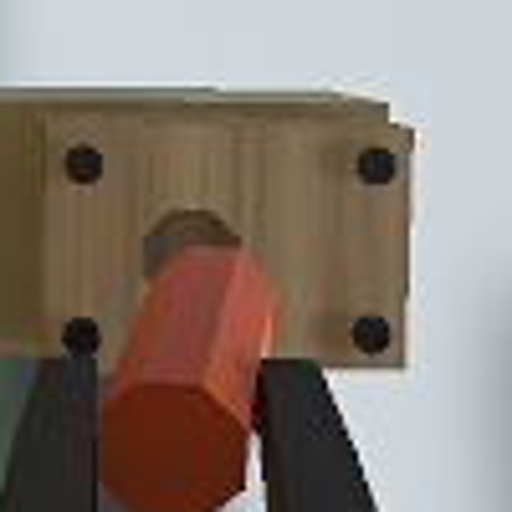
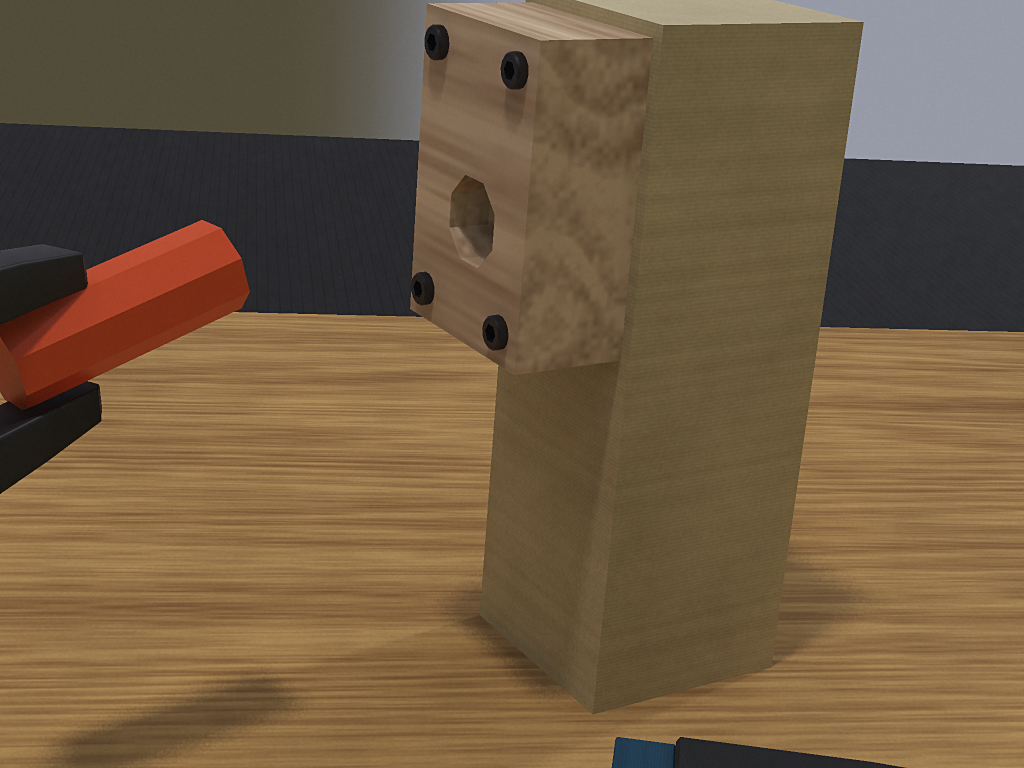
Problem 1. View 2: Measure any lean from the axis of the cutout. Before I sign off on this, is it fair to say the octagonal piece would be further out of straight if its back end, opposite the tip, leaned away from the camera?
No
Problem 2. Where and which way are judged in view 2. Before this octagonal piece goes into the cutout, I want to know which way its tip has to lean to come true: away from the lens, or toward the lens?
Toward the lens
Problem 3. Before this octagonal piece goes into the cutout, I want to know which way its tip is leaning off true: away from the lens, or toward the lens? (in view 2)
Away from the lens
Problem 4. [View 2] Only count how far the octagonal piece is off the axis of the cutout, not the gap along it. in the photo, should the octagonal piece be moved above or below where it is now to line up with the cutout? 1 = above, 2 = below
1
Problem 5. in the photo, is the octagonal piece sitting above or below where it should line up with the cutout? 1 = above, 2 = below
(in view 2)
2
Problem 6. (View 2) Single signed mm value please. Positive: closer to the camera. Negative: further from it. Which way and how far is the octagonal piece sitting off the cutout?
-3.4
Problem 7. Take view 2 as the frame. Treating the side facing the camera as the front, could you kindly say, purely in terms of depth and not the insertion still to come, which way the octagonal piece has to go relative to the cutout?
Toward the front
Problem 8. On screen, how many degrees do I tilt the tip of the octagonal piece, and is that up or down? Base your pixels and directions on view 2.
17°, down
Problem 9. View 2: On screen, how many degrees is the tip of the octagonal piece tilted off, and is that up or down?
17°, up
